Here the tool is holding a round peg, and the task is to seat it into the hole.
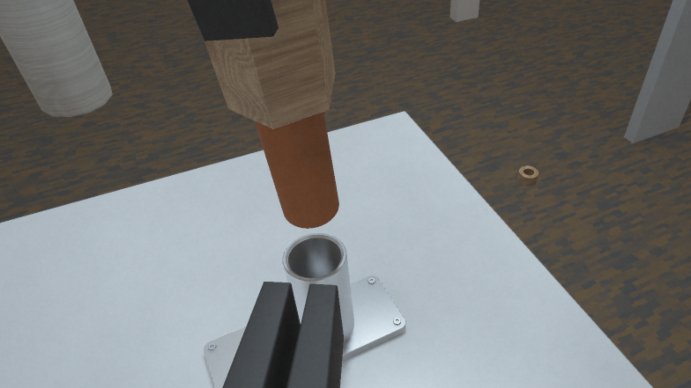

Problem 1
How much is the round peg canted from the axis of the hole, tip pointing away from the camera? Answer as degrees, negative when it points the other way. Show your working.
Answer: Tip at (311, 208)
50 mm back along its center line: (293, 134)
If it were straight, that would be at (297, 123)
The difference has a component of 8.7 px nearer to the camera
At about 1.35 px/mm, that's 8.7 / 1.35 = 6.4 mm
Its upper end leans asin(6.4 / 50) = 7° that way, so its tip points further from the camera
=> 7
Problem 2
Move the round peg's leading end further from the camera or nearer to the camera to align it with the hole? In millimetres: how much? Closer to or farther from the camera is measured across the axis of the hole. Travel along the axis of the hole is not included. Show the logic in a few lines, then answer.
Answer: Tip at (311, 208), hole at (314, 255)
Gap along the axis ≈ 36.0 mm
Pushed straight in, it lands at (319, 256)
Its miss has a component of 1.7 px nearer to the camera
Scale that way ≈ 1.37 px/mm
Offset = 1.7 / 1.37 = 1.2 mm
=> 1.2 mm further
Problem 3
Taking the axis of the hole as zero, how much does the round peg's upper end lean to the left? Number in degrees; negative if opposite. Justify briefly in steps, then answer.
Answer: Tip at (311, 208)
50 mm back along its center line: (293, 134)
If it were straight, that would be at (297, 123)
The difference has a component of 5.3 px to the left
At about 2.4 px/mm, that's 5.3 / 2.4 = 2.2 mm
Its upper end leans asin(2.2 / 50) = 3° that way, so its tip points to the right
=> 3
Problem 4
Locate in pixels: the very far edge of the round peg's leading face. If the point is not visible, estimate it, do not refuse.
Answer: (308, 190)
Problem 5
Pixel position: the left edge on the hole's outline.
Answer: (287, 260)
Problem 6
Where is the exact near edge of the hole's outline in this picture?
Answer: (318, 275)
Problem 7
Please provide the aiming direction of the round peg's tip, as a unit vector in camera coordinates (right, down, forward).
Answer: [0.02, 0.62, 0.79]
